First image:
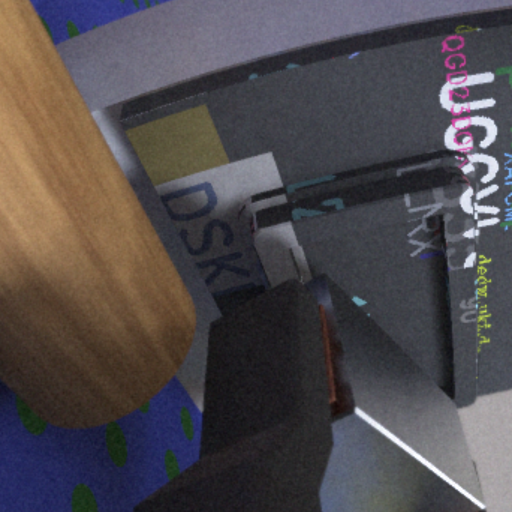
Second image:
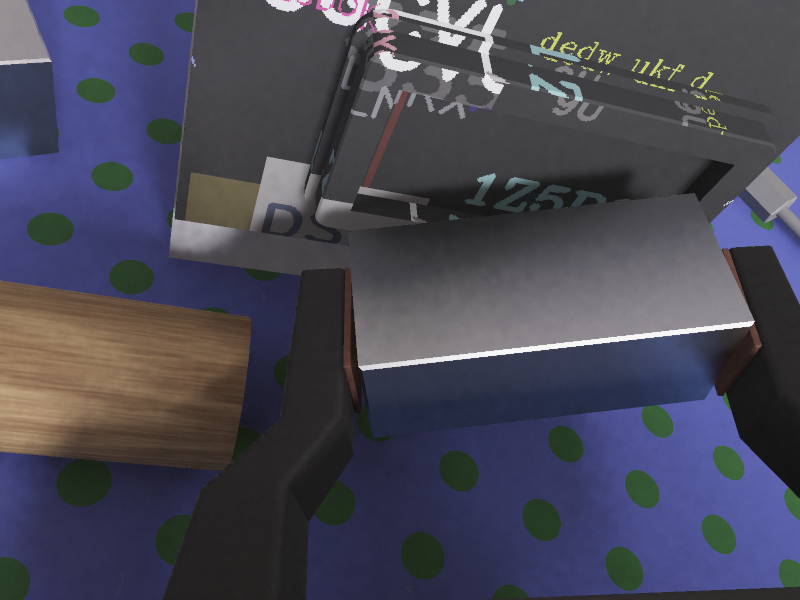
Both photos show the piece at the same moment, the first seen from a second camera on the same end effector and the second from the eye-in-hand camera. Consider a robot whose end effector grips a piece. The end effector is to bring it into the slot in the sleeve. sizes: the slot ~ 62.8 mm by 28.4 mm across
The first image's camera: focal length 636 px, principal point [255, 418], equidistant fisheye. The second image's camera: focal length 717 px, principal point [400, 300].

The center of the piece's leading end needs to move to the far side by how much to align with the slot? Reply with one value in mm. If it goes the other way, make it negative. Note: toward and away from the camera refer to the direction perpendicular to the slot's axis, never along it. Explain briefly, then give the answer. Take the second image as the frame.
The second image: leading end at [515, 255], slot at [540, 188]
The first image: leading end at [350, 373], slot at [387, 336]
Let g be the gap along the axis, d the offset away from the second image's camera, and s the offset to the right in the second image
s ≈ -6.7 mm
In the second image it looks 10.8 mm out along the axis: 0.75 g + 0.66 d + 0.02 s = 10.8
In the first image it looks -9.3 mm across the axis (right is positive): -0.84 d + 0.54 s = -9.3
Solving: g = 8.6 mm, d = 6.8 mm
Answer: -6.8
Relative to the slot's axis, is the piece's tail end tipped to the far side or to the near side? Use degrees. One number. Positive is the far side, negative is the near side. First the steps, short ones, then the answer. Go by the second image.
If it were straight, the piece would be seen about 54° from end-on
It's seen about 53° from end-on
Its tail end leans 54 - 53 = 1° to the near side, so its leading end points to the far side
Answer: -1
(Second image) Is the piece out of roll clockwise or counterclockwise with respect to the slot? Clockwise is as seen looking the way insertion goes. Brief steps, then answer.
Across its leading end, its midline runs from [357, 273] to [672, 238]
Matched to the slot, that would run from [363, 234] to [648, 273]
So it's rolled about 21° counterclockwise
Answer: Counterclockwise
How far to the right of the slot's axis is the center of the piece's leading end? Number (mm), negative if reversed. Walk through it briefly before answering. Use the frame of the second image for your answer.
Leading end at [515, 255], slot at [540, 188]
Gap along the axis ≈ 8.6 mm
Pushed straight in, it lands at [508, 219]
Its miss has a component of 37.2 px left
Scale that way ≈ 5.52 px/mm
Offset = 37.2 / 5.52 = 6.7 mm
Answer: -6.7
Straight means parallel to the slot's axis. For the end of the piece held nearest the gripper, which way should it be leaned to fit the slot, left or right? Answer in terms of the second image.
left
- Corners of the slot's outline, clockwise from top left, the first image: [288, 248], [443, 213], [455, 398], [347, 421]
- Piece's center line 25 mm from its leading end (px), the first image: [374, 483]
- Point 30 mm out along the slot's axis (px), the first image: [416, 460]
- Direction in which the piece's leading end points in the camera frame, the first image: [-0.11, -0.85, 0.51]
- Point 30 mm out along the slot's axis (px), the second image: [573, 329]
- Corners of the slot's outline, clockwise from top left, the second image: [398, 89], [735, 164], [642, 259], [350, 210]
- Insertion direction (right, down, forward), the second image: [-0.06, -0.83, 0.56]
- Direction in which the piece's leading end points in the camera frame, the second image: [-0.10, -0.81, 0.58]
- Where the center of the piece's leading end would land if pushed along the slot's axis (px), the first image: [344, 340]
